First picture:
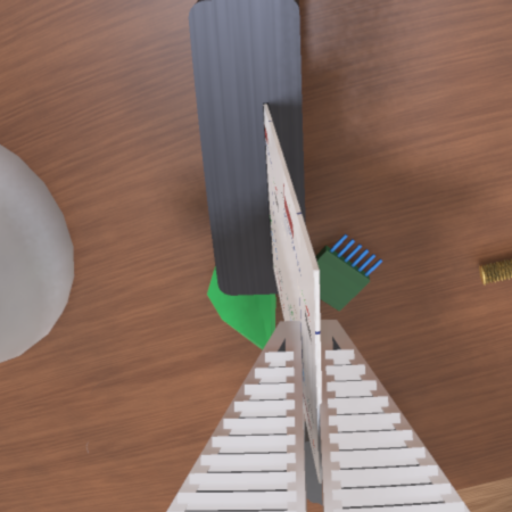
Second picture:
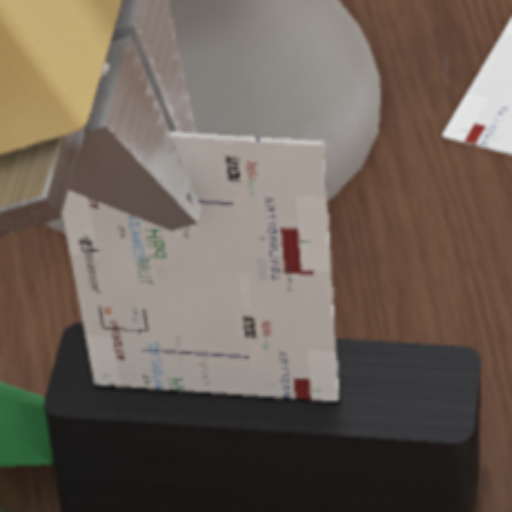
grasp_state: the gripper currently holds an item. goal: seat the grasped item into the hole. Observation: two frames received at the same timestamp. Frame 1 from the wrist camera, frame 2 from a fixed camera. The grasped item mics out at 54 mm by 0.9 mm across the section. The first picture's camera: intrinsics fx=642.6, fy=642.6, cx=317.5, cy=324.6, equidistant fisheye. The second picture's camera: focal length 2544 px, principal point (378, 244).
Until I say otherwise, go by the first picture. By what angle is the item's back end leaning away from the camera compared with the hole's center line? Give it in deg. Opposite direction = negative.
-1

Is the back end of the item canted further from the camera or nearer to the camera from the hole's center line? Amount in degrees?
nearer, 1°

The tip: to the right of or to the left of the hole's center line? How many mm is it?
left, 0.1 mm

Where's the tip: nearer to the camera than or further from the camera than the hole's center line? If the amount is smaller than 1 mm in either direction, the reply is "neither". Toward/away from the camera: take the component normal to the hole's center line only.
neither

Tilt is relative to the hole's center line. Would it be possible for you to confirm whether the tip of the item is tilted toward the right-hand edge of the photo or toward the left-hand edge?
It is tilted toward the left-hand edge.

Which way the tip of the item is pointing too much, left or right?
It points too much to the left.

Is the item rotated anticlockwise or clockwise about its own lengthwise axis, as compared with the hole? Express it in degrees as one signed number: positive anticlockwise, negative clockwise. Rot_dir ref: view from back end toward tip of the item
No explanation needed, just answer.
0
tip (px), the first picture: (270, 191)
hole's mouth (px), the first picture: (270, 190)
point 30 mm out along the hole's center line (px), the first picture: (267, 242)
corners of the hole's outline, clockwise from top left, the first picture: (262, 105), (268, 104), (278, 266), (272, 266)
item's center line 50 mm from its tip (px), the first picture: (292, 285)
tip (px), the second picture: (216, 391)
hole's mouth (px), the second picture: (216, 393)
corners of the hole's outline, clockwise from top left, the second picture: (97, 382), (337, 398), (336, 403), (96, 387)
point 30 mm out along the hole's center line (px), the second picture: (208, 296)
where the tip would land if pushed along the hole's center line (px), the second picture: (216, 392)
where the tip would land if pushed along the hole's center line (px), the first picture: (270, 190)
